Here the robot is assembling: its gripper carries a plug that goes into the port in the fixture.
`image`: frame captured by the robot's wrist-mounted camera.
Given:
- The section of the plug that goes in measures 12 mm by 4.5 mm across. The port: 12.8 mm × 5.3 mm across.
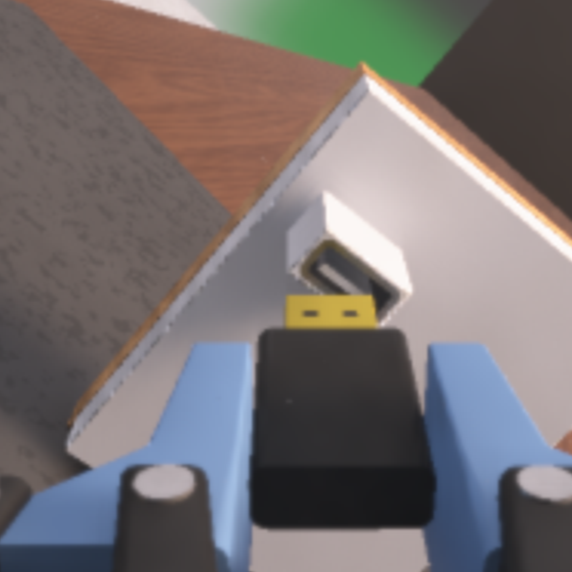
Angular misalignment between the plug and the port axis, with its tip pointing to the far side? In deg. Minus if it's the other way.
-5
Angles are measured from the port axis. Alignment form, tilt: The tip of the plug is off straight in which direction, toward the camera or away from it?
The tip is off straight by 5° toward the camera.
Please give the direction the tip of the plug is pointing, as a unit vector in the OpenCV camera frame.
[-0.01, -0.44, 0.90]
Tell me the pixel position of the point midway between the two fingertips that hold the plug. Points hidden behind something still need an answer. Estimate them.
[337, 431]
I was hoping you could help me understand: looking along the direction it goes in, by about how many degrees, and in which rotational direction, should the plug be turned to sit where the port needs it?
39° clockwise
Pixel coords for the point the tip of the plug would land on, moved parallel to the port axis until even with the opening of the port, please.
[326, 280]
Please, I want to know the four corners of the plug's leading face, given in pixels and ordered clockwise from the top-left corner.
[285, 294], [372, 294], [371, 323], [285, 323]
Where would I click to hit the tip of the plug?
[328, 308]
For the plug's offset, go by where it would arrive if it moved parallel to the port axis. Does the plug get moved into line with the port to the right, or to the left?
right
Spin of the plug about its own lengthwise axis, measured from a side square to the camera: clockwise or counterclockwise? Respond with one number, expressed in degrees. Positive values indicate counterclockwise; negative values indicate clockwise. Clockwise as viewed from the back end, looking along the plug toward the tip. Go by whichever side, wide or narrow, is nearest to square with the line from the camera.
-5
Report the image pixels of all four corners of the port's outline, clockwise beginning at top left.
[328, 244], [394, 295], [371, 320], [306, 270]
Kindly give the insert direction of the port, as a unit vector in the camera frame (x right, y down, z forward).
[0.00, -0.37, 0.93]
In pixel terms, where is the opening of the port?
[350, 283]
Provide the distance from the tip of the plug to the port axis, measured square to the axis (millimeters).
3.6 mm
